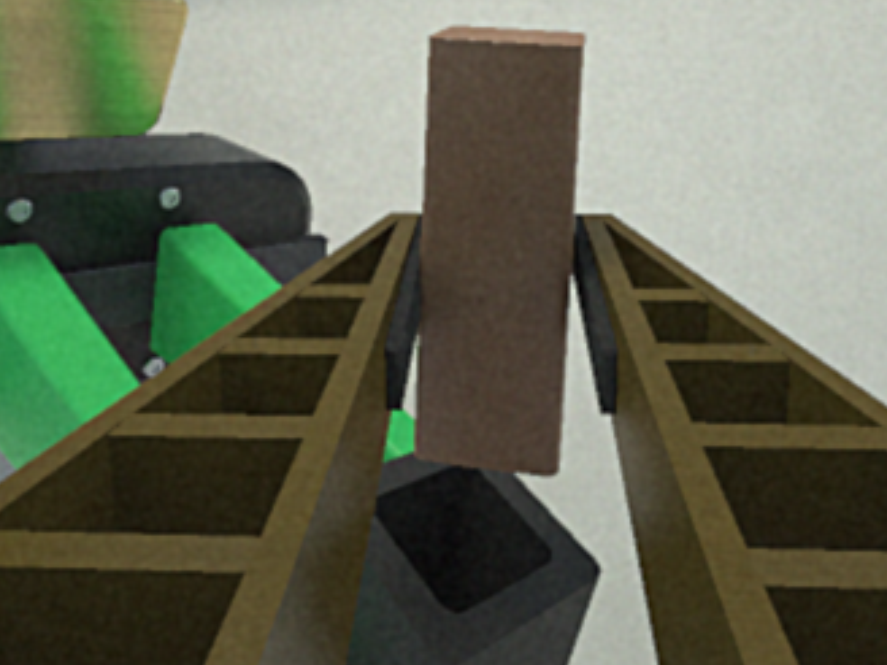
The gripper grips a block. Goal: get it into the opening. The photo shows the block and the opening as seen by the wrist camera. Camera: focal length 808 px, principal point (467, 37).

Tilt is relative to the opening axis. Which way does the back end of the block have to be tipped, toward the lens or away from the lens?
Toward the lens
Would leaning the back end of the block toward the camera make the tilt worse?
No
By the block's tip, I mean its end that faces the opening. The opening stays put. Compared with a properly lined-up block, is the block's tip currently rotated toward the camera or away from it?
The tip is rotated 4° toward the camera.
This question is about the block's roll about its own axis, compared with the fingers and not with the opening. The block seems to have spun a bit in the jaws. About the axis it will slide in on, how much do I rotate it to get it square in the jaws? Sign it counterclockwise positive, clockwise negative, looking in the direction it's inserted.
7°
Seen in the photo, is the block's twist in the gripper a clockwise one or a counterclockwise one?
It's a clockwise twist.
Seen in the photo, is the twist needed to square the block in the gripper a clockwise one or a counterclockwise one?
It's a counterclockwise twist.
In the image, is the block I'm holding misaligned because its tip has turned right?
Yes
